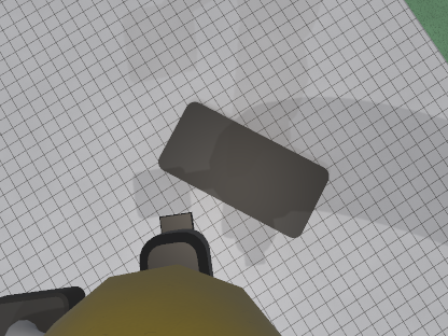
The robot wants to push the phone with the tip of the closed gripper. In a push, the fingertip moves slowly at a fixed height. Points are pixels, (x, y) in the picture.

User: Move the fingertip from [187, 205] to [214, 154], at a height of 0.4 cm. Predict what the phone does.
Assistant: It slides, and turns clockwise by about 25° (seen from above).
